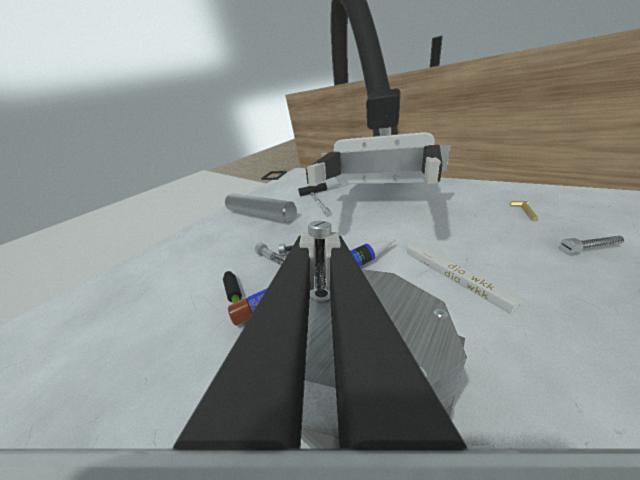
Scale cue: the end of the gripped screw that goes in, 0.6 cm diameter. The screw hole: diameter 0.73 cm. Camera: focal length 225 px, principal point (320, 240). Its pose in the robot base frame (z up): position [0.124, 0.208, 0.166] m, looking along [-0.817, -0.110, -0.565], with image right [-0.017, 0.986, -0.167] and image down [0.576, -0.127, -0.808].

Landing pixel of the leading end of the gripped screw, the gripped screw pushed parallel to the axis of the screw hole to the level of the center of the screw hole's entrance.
(320, 293)
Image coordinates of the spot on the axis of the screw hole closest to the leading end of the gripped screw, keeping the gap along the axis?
(321, 287)
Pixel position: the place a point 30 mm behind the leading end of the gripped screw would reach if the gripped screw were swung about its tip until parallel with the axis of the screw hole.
(320, 235)
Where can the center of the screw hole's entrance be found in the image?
(321, 293)
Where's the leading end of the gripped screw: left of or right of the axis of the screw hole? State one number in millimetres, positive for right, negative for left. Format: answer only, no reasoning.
-1
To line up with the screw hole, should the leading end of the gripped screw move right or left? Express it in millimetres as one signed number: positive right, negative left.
1
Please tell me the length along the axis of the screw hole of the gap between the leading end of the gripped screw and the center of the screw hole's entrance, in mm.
4 mm
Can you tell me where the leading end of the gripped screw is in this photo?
(320, 287)
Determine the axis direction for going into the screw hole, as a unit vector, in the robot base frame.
[0.23, -0.16, -0.96]
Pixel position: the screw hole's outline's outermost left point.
(314, 293)
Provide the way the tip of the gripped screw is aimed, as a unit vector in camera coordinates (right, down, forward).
[0.00, 0.93, 0.38]
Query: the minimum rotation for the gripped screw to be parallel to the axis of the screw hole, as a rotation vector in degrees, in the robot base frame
[0, 0, 0]
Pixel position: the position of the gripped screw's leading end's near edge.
(320, 290)
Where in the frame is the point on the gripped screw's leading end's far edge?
(320, 284)
